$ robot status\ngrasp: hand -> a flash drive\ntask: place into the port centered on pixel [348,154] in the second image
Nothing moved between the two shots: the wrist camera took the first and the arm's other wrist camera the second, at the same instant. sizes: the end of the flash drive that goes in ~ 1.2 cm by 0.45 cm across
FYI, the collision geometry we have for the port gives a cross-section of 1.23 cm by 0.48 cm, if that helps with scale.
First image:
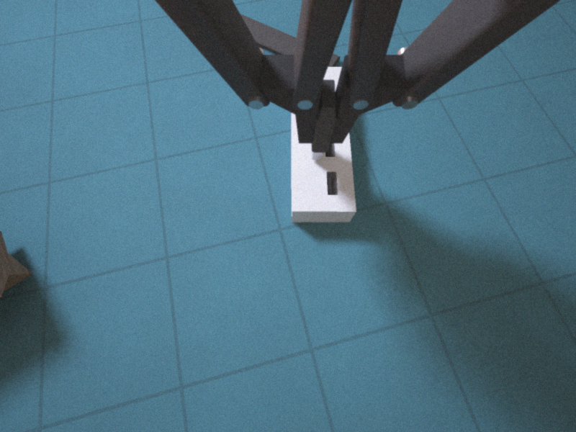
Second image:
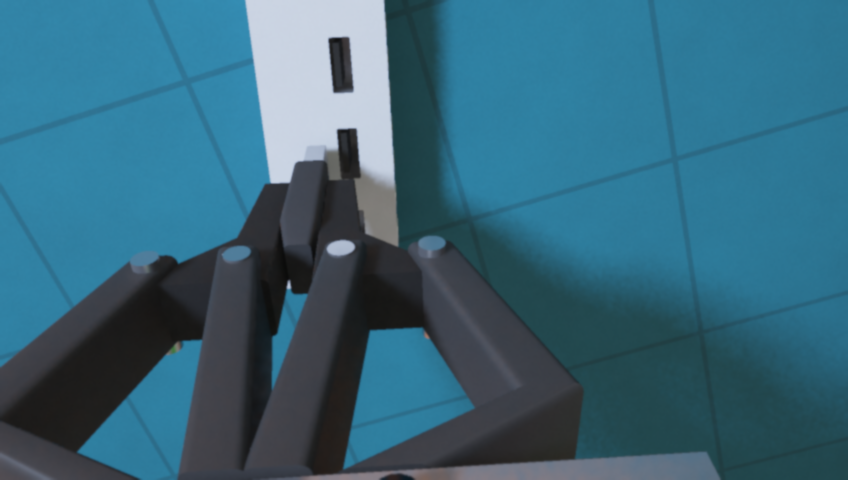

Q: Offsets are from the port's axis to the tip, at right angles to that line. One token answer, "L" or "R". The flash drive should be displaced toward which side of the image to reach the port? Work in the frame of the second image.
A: R
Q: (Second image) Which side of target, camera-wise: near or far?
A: Far.
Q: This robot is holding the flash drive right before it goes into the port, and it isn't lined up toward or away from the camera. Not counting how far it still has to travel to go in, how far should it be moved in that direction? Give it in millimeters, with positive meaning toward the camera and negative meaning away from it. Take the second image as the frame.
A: +4.6 mm
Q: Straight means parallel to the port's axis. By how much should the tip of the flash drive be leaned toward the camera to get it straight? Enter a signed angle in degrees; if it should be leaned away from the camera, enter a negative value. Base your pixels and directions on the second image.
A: -7°
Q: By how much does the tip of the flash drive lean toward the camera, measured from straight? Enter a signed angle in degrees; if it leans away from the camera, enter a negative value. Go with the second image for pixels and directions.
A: 7°
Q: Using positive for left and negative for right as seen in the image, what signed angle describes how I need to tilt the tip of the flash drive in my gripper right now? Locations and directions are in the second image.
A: -2°
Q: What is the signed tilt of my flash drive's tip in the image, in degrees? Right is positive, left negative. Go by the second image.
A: -2°
